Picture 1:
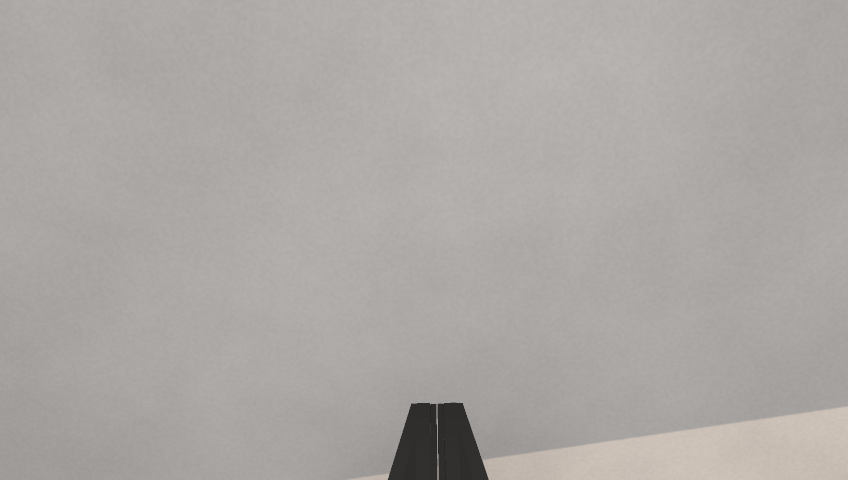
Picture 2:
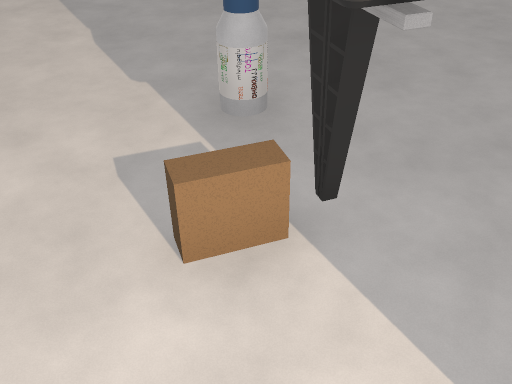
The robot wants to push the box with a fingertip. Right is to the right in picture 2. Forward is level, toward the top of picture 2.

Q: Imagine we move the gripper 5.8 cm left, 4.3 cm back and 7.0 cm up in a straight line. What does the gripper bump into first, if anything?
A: The box
